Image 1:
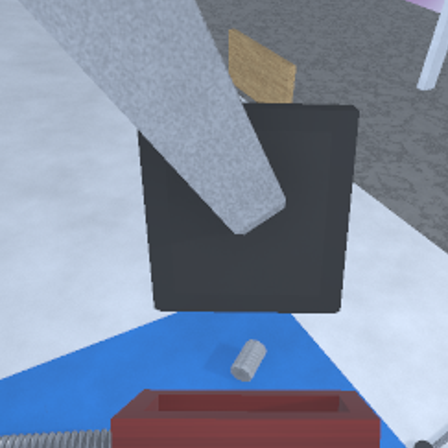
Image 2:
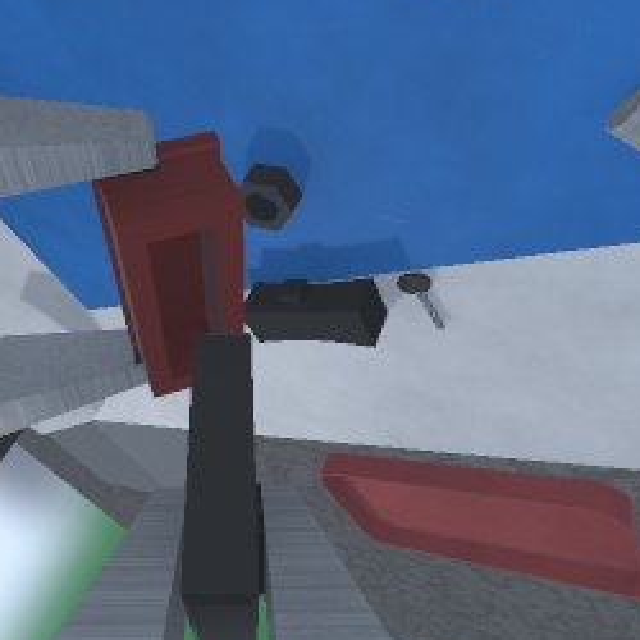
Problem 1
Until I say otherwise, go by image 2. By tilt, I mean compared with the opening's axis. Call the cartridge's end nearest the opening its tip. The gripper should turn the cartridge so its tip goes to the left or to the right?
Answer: So the tip goes to the left.
